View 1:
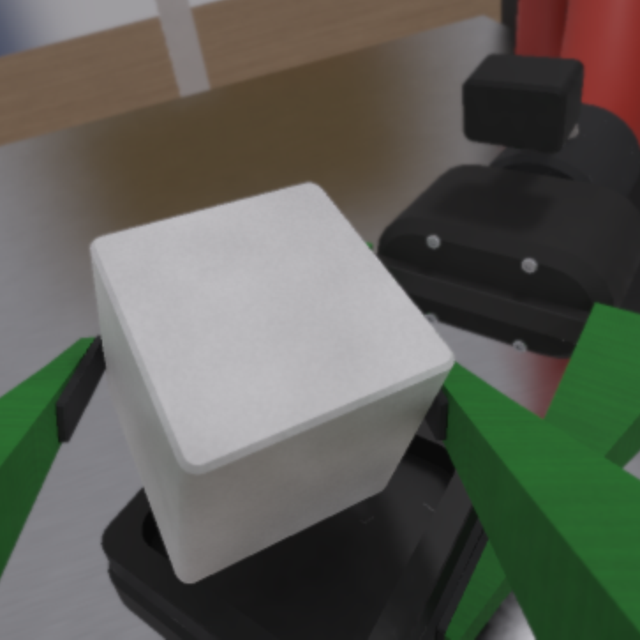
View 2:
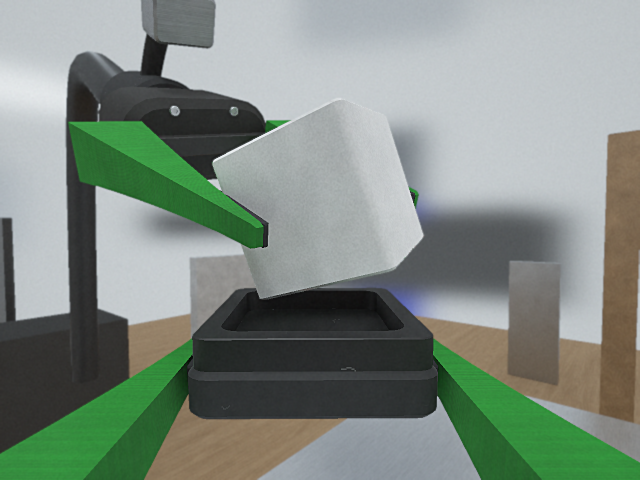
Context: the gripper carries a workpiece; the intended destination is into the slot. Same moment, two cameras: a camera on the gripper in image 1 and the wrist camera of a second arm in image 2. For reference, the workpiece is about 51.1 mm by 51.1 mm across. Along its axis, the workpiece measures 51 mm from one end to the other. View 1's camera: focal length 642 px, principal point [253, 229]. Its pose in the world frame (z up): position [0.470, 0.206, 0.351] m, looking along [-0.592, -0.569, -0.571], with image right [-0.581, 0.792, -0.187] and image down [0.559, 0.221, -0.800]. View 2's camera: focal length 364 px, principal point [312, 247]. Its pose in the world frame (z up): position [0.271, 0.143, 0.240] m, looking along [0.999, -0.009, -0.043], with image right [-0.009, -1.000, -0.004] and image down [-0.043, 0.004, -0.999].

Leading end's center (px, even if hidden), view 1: [242, 432]
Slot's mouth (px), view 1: [298, 493]
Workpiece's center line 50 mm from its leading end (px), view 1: [264, 299]
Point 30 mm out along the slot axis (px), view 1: [281, 408]
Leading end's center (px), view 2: [347, 267]
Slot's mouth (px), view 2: [312, 306]
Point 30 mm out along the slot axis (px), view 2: [312, 227]
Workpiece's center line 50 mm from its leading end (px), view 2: [305, 139]
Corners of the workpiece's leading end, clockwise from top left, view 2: [260, 301], [319, 264], [422, 237], [393, 270]
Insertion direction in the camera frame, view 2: [0.00, 1.00, 0.09]
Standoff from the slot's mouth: 14.9 mm
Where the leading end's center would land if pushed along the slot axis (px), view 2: [347, 305]
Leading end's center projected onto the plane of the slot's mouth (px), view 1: [252, 472]
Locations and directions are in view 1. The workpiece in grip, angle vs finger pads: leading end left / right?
Left
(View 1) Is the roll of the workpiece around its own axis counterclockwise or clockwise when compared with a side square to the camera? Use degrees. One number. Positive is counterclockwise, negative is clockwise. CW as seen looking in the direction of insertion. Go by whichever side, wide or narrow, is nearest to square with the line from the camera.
34
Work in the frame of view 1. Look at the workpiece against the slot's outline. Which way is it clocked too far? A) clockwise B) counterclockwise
A
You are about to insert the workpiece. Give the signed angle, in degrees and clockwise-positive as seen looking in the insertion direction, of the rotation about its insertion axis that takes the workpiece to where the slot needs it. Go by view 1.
-28°
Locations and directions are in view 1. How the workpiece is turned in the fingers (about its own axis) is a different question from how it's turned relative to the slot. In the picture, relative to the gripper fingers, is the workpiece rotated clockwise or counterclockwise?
It's rotated counterclockwise.
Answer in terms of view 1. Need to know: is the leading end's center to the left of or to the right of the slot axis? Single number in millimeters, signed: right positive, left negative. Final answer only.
-9.8
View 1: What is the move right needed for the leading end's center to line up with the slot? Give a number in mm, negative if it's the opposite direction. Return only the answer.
9.8
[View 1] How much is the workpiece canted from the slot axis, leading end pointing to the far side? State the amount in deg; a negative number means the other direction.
14
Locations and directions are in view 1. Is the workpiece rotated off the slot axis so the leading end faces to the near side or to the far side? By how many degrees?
Far side, 14°
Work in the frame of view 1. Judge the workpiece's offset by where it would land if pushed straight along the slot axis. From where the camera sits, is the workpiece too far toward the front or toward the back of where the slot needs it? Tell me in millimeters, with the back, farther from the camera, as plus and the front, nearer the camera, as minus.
+9.0 mm
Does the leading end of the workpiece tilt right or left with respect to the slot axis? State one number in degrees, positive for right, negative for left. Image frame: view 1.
-12
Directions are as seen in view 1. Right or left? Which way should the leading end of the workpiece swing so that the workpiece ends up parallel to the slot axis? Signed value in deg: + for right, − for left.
12
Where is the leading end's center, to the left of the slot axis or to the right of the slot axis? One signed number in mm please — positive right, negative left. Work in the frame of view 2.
13.2
